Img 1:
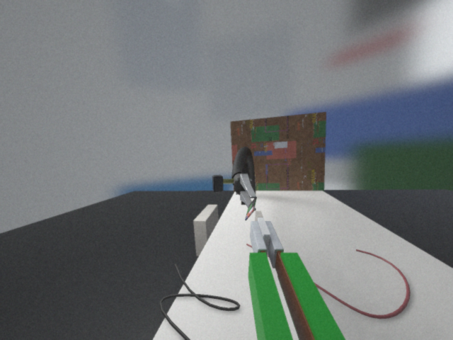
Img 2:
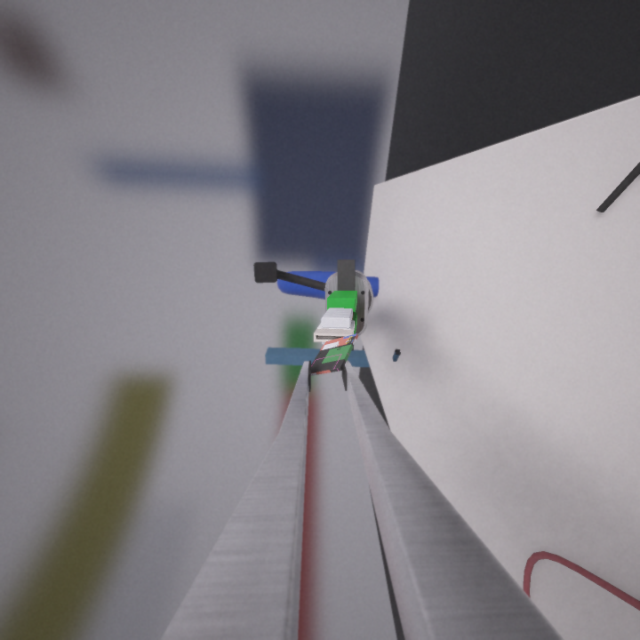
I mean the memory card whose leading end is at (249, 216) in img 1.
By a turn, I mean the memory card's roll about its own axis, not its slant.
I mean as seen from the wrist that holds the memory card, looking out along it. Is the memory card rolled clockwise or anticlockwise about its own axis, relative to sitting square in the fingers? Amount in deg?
Anticlockwise, 31°
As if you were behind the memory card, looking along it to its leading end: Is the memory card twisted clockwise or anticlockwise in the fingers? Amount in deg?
Anticlockwise, 31°
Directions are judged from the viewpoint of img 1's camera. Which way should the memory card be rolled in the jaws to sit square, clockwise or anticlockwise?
Anticlockwise
